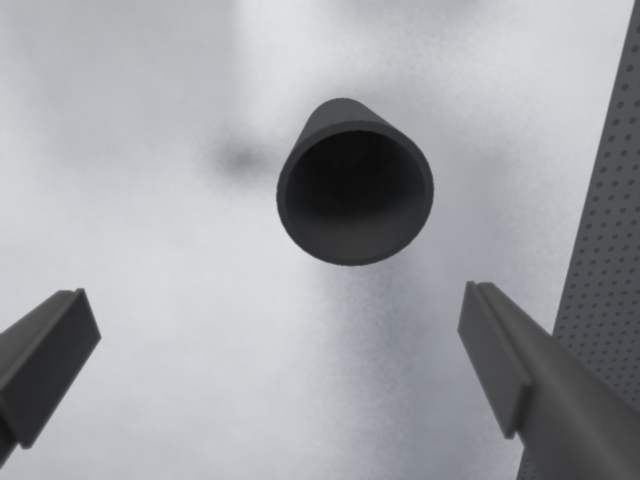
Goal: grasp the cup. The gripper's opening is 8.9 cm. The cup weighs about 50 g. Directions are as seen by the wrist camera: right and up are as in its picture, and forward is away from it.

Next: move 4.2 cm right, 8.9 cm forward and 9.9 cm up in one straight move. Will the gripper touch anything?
No

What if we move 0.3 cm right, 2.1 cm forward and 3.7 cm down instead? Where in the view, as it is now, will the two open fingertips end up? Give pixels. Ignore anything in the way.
[142, 427] and [446, 421]

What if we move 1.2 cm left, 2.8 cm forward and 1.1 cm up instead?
[104, 261] and [391, 256]

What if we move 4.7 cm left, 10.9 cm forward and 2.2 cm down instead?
[118, 318] and [294, 315]

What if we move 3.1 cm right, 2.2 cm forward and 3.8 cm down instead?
[239, 428] and [542, 422]

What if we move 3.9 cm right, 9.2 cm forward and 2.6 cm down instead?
[286, 335] and [478, 331]

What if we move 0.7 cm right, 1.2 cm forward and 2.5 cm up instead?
[144, 211] and [471, 205]

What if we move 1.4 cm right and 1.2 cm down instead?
[152, 364] and [518, 356]
